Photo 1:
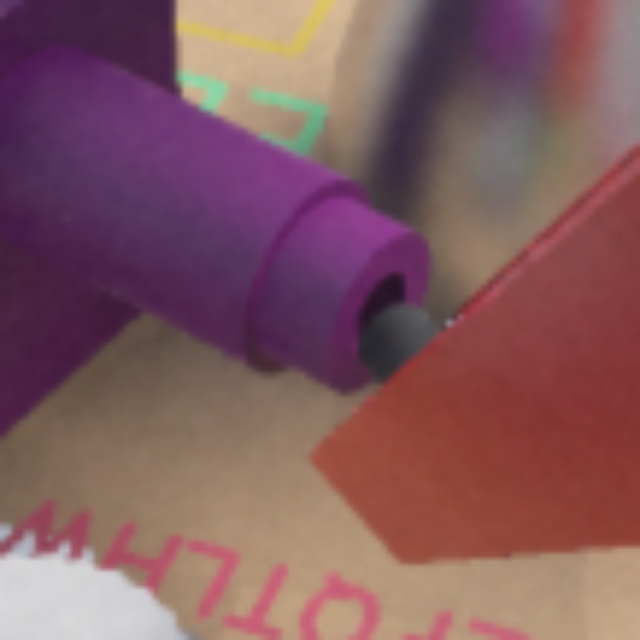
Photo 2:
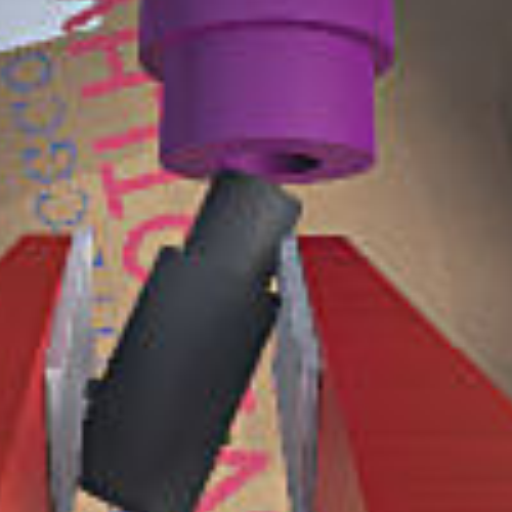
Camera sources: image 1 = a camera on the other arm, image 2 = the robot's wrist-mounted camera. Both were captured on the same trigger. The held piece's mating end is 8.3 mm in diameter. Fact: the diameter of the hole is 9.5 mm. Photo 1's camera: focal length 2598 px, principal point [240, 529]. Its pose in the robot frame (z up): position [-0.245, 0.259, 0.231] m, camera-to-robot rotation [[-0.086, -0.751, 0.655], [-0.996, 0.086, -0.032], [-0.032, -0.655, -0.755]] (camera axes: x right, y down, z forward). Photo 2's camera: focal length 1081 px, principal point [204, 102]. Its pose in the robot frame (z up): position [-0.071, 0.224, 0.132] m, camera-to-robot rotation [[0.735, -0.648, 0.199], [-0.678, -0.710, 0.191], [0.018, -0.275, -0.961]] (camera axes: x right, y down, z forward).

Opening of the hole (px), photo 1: [379, 314]
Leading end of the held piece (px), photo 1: [390, 333]
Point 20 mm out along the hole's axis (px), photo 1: [539, 395]
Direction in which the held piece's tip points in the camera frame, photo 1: [-0.47, -0.67, 0.57]
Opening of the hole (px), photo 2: [267, 164]
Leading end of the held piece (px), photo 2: [260, 187]
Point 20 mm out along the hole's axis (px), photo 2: [270, 403]
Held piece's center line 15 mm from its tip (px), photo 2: [190, 347]
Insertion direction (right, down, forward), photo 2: [0.00, -0.96, 0.28]
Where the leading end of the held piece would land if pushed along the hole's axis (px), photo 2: [260, 167]
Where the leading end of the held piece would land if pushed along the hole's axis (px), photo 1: [376, 326]
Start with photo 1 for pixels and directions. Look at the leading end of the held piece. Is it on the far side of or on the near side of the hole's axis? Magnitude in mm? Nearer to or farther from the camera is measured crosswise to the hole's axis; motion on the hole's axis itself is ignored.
1 mm to the far side
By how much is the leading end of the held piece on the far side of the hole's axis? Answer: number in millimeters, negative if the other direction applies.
1
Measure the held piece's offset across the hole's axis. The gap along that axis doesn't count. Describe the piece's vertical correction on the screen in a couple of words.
Move it up
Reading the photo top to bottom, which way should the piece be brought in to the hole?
Toward the top
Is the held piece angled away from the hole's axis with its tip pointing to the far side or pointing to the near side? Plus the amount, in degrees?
14.8° to the far side
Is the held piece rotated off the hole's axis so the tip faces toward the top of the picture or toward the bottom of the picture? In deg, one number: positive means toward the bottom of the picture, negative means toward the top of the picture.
-19.1
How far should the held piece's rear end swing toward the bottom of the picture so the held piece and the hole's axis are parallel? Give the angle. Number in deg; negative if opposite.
-19.1
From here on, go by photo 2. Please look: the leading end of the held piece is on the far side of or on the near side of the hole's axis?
Far side
